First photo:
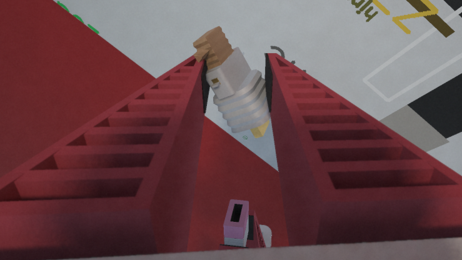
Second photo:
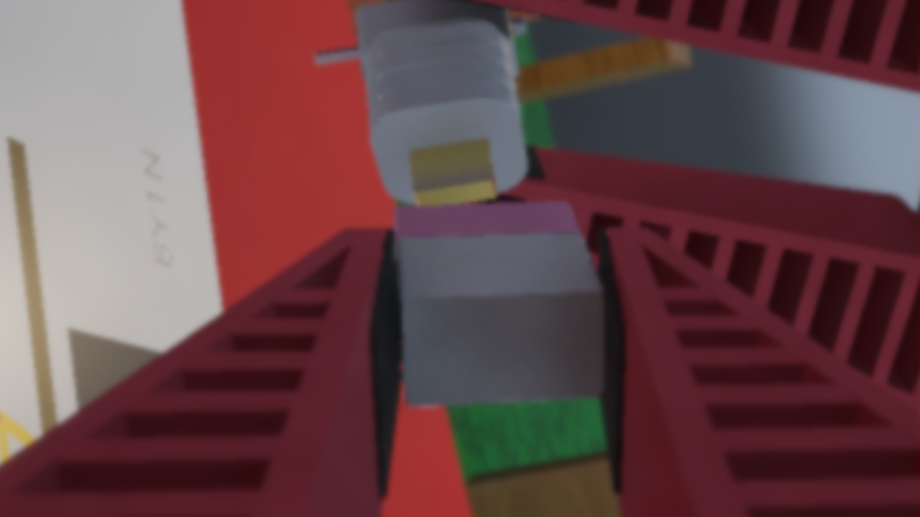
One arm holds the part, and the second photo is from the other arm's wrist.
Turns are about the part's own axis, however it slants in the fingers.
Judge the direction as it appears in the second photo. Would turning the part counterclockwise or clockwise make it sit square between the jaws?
clockwise

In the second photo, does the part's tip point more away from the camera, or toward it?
toward

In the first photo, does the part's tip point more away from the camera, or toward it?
away
